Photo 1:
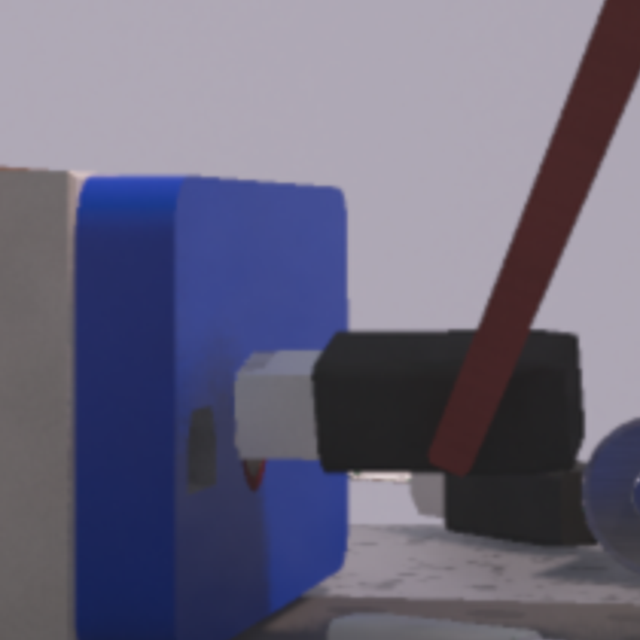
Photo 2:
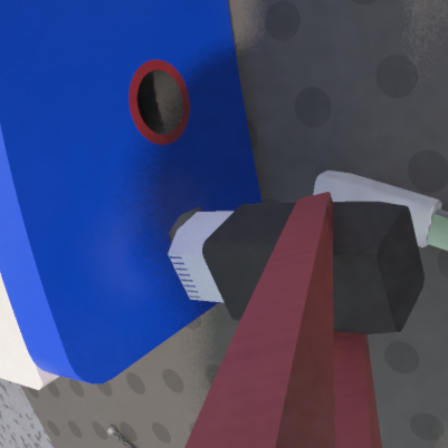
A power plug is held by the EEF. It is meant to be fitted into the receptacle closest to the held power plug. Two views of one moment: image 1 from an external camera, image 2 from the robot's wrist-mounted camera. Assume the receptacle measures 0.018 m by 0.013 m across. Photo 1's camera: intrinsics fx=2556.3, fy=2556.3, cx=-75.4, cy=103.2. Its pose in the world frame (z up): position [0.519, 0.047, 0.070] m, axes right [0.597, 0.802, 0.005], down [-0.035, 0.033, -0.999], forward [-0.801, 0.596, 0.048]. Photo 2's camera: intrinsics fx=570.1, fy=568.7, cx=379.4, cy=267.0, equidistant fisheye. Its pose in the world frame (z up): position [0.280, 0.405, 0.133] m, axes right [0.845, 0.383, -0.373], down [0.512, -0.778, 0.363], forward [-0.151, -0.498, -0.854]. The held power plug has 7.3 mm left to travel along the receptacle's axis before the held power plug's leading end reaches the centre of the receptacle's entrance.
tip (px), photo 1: (247, 401)
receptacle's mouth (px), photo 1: (201, 448)
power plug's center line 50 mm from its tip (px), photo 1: (572, 400)
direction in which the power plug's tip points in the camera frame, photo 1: [-0.93, 0.05, 0.36]
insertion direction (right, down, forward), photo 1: [-0.94, 0.01, 0.35]
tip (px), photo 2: (194, 260)
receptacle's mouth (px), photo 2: (191, 249)
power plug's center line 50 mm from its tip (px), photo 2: (400, 268)
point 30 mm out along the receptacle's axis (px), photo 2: (296, 248)
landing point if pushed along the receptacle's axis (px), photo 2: (171, 260)
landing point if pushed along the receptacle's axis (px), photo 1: (202, 400)

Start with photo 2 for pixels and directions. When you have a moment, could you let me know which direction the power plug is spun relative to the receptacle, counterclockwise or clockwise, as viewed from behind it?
Counterclockwise

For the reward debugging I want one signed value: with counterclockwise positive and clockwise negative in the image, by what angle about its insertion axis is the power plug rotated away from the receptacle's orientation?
15°

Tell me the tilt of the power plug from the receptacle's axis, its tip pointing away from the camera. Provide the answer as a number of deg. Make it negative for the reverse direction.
2

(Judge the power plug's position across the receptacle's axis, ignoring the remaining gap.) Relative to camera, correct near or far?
Far

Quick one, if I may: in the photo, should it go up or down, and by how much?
Up, 2.6 mm

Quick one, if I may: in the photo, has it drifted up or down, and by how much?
Down, 2.6 mm

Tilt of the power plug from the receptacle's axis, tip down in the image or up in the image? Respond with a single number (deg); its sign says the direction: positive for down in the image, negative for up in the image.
-1

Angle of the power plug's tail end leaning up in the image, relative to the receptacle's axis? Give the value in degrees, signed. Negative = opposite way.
-1
